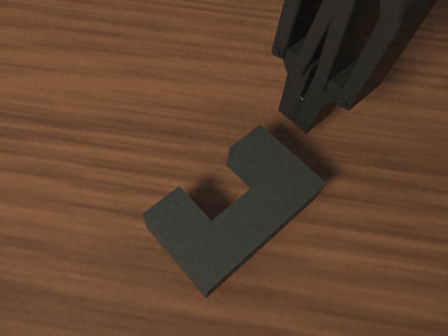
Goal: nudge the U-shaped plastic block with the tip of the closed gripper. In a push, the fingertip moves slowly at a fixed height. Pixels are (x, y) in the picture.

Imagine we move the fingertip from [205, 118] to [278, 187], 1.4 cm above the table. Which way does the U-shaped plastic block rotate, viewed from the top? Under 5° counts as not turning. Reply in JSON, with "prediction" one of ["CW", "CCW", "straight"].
{"prediction": "CW"}
